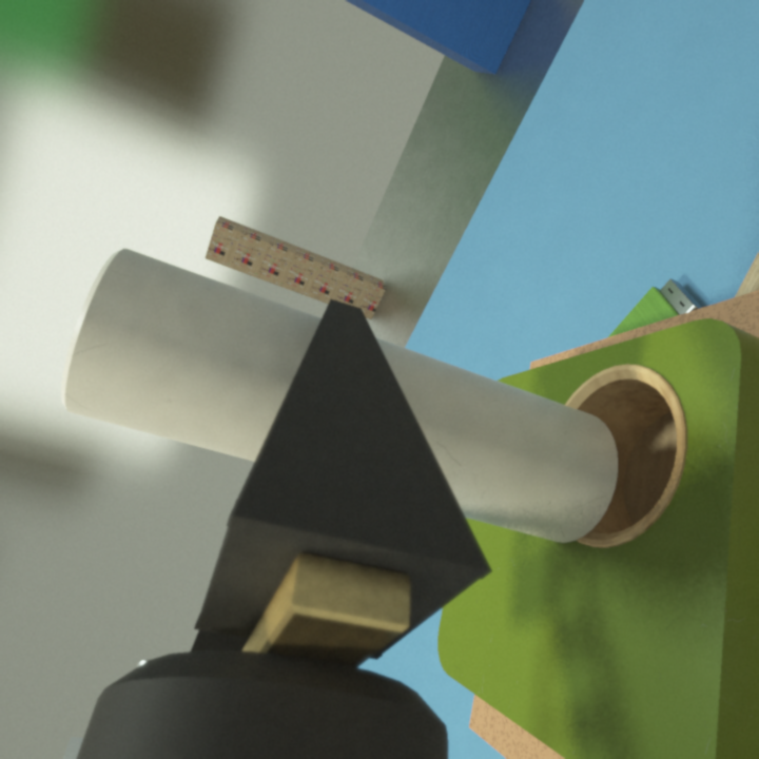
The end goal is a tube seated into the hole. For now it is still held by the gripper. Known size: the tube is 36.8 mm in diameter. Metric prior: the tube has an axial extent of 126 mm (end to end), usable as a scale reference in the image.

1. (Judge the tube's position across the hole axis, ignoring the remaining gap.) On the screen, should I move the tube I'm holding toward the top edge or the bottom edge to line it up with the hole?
top
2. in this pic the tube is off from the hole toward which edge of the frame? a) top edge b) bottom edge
b
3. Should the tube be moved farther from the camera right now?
No
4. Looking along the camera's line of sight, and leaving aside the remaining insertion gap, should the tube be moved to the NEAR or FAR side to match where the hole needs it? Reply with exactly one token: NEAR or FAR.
NEAR
